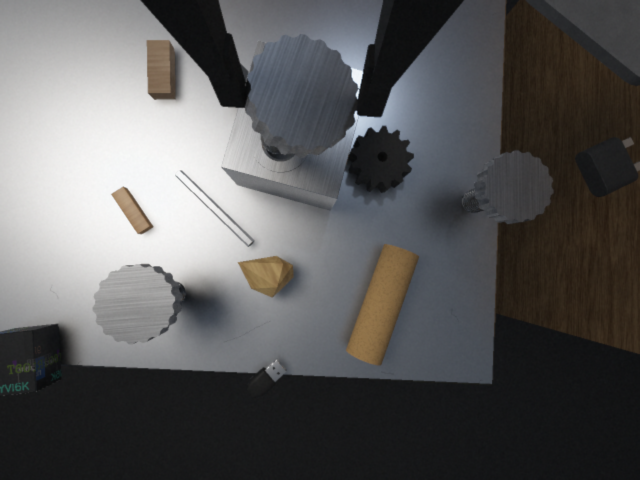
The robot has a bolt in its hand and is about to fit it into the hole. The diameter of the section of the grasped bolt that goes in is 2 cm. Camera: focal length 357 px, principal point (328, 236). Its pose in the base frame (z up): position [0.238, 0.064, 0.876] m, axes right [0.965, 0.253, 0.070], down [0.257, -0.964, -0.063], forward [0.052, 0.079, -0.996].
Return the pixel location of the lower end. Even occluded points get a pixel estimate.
(276, 138)
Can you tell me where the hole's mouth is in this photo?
(280, 143)
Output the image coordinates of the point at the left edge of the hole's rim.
(265, 146)
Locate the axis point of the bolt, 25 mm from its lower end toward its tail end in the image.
(285, 124)
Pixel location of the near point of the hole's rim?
(283, 158)
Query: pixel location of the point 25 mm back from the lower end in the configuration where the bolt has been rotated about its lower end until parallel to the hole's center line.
(273, 121)
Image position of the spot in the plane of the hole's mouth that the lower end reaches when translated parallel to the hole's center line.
(279, 150)
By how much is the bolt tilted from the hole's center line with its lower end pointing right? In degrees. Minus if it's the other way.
-14
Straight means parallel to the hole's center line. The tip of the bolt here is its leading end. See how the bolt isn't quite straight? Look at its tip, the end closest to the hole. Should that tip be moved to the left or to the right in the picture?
Right
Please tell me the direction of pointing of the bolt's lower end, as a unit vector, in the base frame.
[-0.26, -0.04, -0.97]
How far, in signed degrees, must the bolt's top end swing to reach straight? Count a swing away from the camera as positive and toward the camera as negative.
+5°
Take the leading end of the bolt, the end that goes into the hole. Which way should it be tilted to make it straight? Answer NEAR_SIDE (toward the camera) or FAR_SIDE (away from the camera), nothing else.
NEAR_SIDE
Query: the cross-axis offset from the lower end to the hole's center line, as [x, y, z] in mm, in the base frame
[-0.7, 4.9, 0.0]
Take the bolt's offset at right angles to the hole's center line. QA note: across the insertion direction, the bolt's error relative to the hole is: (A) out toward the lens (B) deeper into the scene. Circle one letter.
A
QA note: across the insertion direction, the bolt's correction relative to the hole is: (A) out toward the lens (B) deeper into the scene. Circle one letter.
B
